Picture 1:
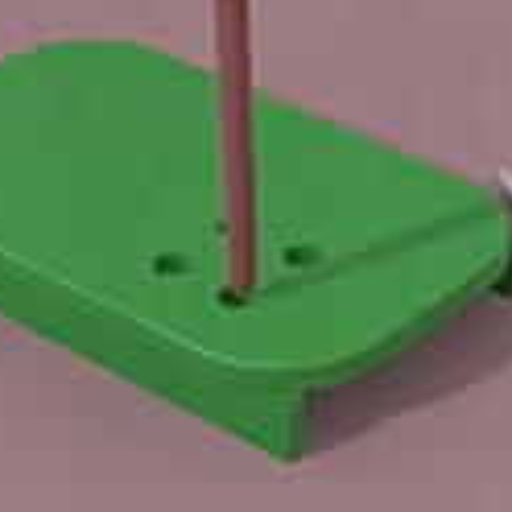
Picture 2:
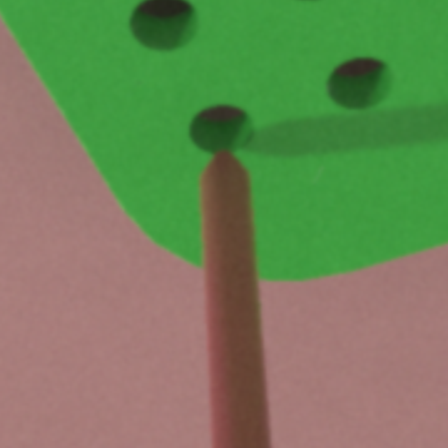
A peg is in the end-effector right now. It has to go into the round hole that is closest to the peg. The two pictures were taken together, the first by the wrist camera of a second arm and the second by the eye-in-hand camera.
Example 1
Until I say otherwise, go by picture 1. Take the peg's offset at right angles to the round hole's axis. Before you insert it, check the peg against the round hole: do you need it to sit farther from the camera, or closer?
Farther
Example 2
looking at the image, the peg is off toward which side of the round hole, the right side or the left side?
the right side
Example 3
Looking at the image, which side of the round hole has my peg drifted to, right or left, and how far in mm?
Right, 0.8 mm
